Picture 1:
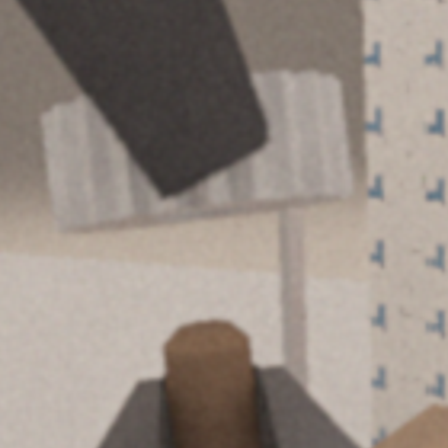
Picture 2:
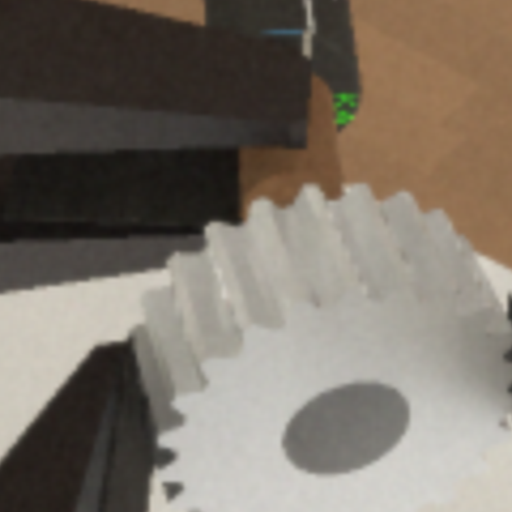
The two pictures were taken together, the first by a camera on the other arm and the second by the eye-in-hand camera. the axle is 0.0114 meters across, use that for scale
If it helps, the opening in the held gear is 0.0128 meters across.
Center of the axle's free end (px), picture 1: (204, 326)
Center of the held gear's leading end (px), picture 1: (204, 214)
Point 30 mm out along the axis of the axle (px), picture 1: (180, 89)
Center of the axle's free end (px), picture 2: (295, 224)
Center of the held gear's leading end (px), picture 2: (306, 328)
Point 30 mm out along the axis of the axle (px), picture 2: (316, 436)
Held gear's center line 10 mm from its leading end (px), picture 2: (333, 397)
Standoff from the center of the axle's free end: 14 mm
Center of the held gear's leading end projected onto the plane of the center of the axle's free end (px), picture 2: (297, 234)
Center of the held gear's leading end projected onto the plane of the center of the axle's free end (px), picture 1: (215, 324)
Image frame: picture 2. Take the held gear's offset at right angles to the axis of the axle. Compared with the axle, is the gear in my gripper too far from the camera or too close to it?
It's too far from the camera.
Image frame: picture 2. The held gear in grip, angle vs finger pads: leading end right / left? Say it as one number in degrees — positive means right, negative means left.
-12
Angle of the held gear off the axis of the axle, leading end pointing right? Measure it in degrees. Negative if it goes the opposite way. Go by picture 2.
-12
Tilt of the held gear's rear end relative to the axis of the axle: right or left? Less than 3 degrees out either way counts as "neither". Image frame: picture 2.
Right
